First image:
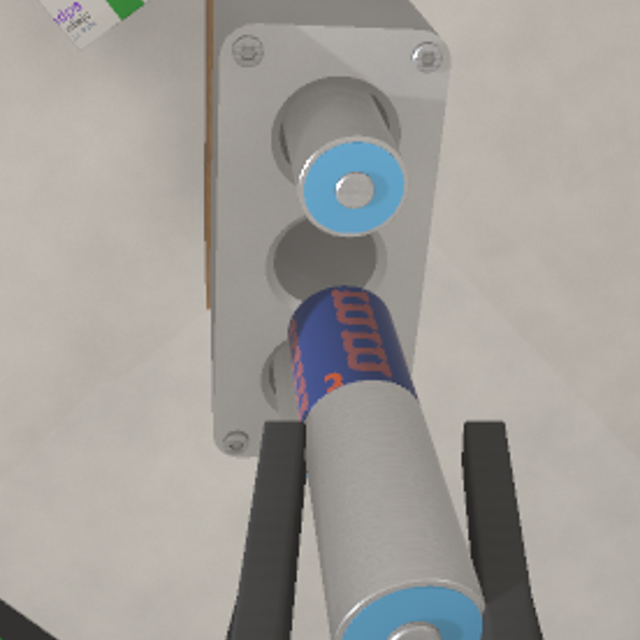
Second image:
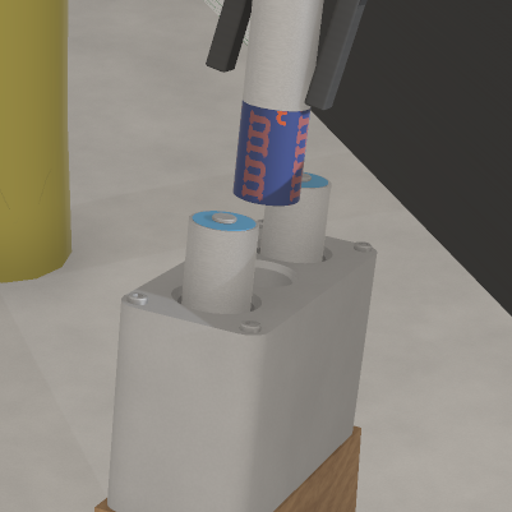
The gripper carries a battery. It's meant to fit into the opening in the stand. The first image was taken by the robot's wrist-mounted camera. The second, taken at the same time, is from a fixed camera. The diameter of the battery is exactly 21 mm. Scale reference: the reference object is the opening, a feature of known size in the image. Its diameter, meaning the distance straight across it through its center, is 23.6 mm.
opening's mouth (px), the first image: x=327, y=265
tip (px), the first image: x=340, y=329
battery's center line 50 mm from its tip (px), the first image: x=385, y=521
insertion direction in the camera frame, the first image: [-0.18, -0.42, 0.89]
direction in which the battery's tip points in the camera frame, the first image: [-0.18, -0.42, 0.89]
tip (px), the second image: x=266, y=196
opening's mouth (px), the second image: x=256, y=272
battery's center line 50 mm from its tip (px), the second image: x=284, y=35
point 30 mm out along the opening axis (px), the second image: x=265, y=181
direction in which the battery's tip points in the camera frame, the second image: [-0.13, 0.90, 0.42]
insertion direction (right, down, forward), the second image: [-0.13, 0.90, 0.42]
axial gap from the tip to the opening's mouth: 25.1 mm
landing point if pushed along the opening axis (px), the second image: x=258, y=273
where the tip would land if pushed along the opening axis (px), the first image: x=324, y=265
